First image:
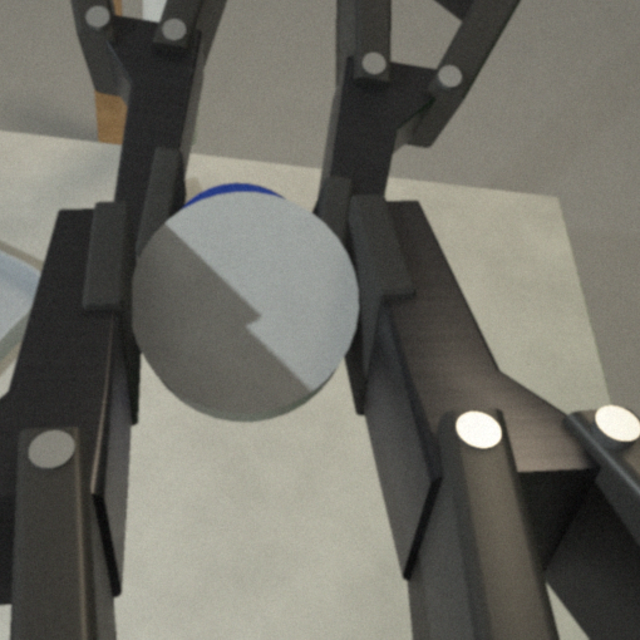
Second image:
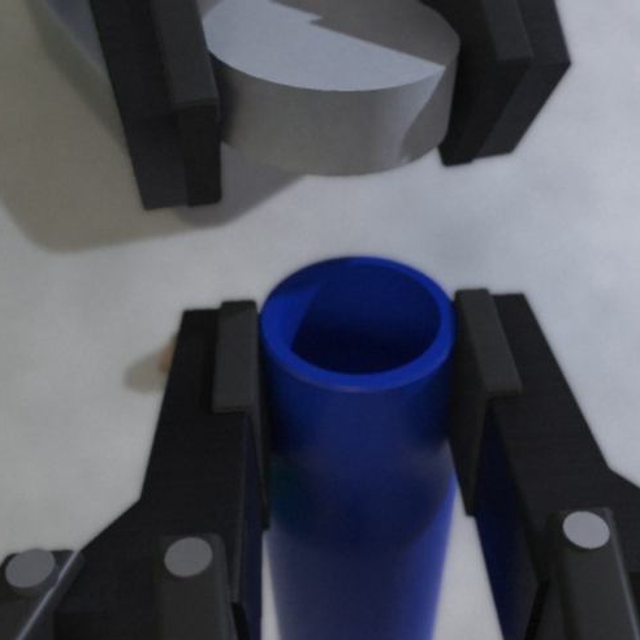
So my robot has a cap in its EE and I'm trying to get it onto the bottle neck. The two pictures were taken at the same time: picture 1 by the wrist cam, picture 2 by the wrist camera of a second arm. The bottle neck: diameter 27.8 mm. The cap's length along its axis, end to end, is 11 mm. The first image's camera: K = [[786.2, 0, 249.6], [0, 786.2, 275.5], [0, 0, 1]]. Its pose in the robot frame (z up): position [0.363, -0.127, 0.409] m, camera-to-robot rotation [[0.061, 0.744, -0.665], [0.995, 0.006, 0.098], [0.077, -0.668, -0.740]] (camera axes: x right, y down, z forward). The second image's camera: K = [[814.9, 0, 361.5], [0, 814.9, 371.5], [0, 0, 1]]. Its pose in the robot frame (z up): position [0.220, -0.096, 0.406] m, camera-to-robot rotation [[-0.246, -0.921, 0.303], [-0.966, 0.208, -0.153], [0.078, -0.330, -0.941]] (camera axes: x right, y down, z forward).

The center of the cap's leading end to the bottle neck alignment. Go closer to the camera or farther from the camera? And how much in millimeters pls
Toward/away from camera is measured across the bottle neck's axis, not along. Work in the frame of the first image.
17.9 mm farther
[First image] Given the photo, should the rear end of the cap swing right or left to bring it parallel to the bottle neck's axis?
right
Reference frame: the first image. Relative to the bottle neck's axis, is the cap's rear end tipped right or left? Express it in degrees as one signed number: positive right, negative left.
-3.2
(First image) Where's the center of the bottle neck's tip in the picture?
(239, 250)
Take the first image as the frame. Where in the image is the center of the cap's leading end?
(244, 316)
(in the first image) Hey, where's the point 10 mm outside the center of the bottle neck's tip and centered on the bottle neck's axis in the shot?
(242, 231)
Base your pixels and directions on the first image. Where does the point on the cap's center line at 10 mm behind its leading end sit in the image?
(244, 300)
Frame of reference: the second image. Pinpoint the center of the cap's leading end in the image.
(328, 113)
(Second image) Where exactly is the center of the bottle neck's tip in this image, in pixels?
(358, 315)
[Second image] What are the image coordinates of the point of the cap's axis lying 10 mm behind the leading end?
(330, 39)
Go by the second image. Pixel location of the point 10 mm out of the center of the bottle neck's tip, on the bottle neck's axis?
(359, 257)
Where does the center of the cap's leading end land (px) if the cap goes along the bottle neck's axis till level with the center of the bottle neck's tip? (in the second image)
(330, 237)
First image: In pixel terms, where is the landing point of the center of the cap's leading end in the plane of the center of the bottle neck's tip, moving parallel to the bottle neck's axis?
(239, 345)
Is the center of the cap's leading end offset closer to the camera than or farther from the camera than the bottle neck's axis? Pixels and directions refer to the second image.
farther
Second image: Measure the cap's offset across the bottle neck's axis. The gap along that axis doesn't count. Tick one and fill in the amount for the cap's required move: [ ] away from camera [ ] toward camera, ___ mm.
Toward camera, 17.6 mm
